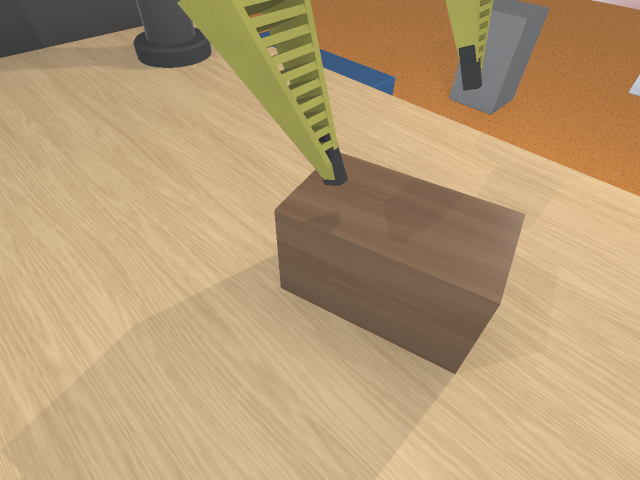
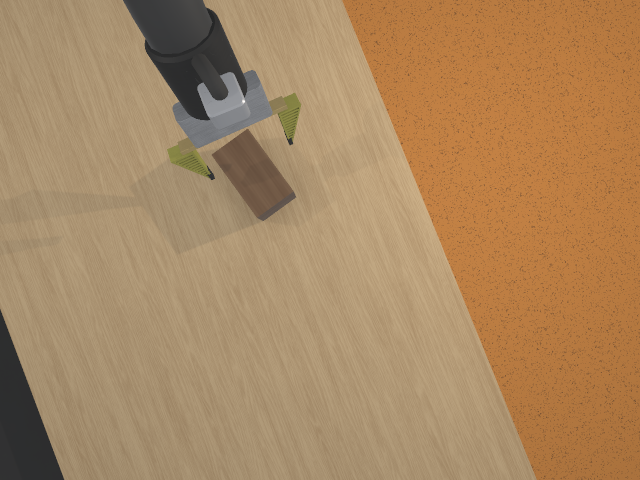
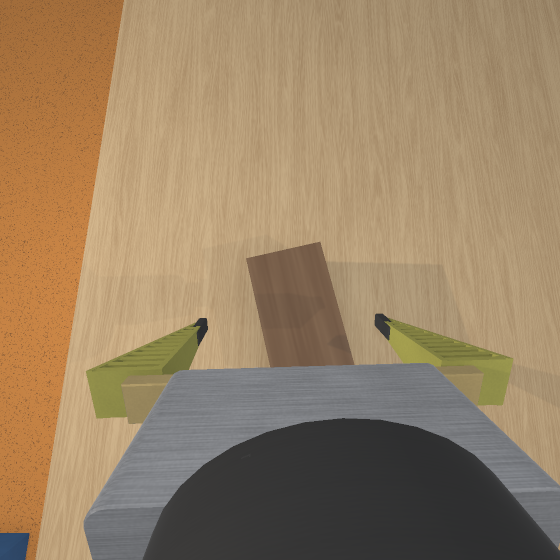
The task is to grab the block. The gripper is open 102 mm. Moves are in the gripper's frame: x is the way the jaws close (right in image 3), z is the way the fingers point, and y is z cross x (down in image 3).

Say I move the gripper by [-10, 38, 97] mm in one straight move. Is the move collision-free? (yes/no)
no

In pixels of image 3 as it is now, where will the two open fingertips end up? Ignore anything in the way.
[224, 319] and [325, 316]

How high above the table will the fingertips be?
-3 mm

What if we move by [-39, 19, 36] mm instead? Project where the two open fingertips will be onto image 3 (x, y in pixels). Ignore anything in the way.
[169, 329] and [303, 325]

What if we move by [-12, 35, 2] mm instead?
[195, 373] and [351, 368]
